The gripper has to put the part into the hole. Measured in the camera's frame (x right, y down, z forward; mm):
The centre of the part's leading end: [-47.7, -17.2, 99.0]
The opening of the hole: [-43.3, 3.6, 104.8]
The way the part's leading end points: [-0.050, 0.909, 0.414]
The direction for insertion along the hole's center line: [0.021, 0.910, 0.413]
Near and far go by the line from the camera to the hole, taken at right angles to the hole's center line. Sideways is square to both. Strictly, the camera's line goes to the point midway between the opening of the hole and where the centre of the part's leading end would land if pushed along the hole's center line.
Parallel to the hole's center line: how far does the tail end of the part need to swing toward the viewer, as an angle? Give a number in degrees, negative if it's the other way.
-2
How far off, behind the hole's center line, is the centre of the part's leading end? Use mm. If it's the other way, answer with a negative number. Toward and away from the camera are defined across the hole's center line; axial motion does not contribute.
4.7
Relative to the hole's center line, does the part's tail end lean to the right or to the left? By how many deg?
right, 4°
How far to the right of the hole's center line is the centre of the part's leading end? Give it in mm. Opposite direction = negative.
-2.0
